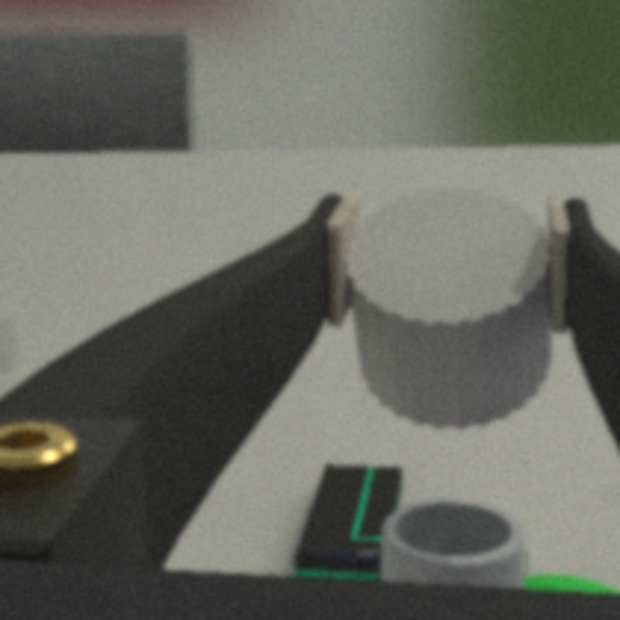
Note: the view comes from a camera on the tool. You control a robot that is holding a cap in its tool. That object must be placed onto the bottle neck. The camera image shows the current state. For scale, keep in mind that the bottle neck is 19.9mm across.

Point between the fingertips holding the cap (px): (452, 239)
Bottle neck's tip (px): (453, 528)
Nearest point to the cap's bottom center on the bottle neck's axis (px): (454, 372)
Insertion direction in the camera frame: [0.01, 0.99, 0.13]

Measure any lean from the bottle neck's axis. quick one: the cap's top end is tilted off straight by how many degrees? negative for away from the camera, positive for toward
+28°
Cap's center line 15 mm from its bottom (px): (448, 276)

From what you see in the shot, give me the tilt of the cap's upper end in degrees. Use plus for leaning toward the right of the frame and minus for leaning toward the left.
-3°
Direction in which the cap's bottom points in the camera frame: [0.10, 0.81, 0.57]
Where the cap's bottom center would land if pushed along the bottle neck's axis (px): (454, 505)

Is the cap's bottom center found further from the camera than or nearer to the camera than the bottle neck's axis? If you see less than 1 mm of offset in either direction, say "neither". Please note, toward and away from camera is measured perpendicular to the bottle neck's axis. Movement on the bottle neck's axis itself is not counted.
Further

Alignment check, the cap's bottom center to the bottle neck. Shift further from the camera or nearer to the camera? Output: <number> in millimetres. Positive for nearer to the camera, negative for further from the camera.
7.4
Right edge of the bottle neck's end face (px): (525, 530)
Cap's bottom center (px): (454, 354)
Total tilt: 28°
